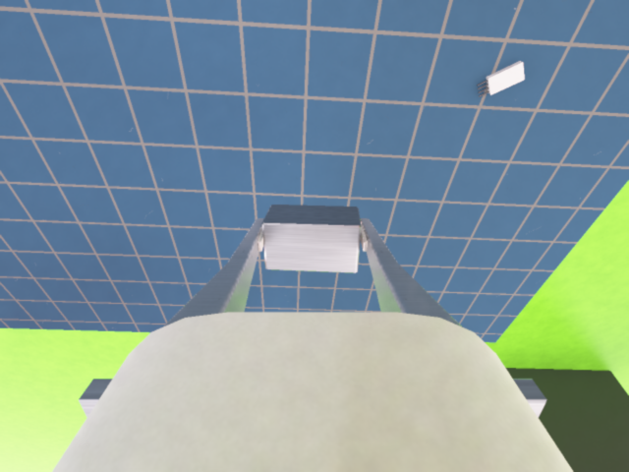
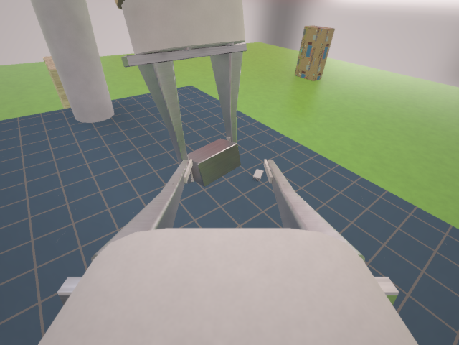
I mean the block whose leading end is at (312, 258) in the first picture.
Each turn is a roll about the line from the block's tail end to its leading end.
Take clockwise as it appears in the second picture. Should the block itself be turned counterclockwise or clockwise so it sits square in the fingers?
Clockwise

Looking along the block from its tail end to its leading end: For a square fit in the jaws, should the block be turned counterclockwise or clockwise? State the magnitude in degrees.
Counterclockwise, 4 degrees

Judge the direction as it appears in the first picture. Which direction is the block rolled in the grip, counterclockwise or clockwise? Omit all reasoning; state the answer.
Clockwise

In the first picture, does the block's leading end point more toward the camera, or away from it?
Away
